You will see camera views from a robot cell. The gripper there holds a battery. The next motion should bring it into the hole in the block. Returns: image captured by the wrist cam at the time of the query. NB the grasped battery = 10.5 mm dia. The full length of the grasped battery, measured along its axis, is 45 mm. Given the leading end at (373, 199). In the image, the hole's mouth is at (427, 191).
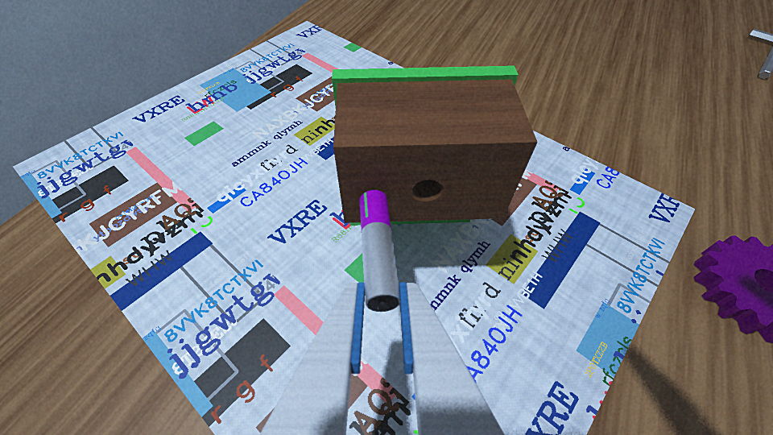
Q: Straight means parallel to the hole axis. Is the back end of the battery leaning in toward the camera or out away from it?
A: toward
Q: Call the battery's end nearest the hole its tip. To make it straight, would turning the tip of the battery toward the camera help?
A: Yes
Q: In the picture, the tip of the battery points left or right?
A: left
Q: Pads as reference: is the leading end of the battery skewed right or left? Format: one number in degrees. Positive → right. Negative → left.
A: -4.7
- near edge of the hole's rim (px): (427, 181)
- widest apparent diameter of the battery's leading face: 27 px
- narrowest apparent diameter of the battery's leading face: 19 px
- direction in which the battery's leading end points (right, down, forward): [-0.08, -0.74, 0.67]
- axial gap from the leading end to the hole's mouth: 2 mm
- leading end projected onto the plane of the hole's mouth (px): (373, 195)
